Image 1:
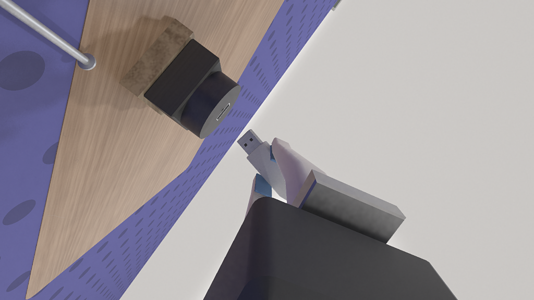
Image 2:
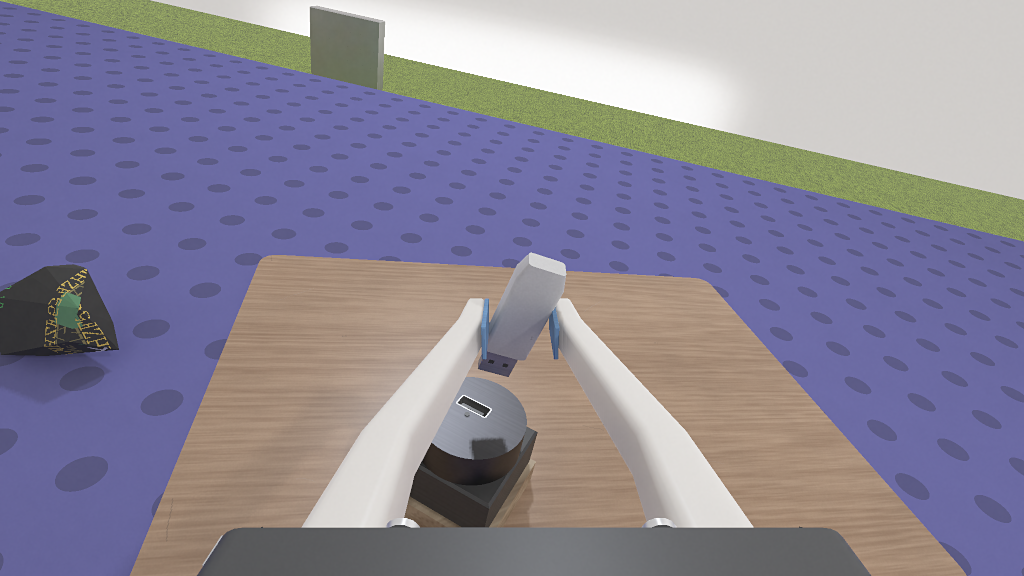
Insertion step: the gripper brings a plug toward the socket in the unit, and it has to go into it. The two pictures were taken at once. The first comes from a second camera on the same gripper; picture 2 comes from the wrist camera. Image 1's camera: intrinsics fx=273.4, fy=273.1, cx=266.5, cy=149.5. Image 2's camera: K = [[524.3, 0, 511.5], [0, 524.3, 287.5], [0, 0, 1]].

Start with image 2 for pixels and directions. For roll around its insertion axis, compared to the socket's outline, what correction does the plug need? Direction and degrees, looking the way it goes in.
Clockwise 27°
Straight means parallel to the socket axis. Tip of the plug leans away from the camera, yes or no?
Yes
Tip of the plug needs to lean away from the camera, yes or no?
No
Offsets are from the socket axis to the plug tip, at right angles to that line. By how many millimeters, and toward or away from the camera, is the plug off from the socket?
0.9 mm away from the camera.
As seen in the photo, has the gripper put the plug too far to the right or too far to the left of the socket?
It has put it too far to the right.
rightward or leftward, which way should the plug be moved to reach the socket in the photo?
leftward
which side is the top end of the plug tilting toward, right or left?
right
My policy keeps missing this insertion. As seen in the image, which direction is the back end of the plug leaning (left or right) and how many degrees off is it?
Right, 11 degrees
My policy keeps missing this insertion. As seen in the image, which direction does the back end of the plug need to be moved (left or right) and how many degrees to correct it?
Left, 11 degrees
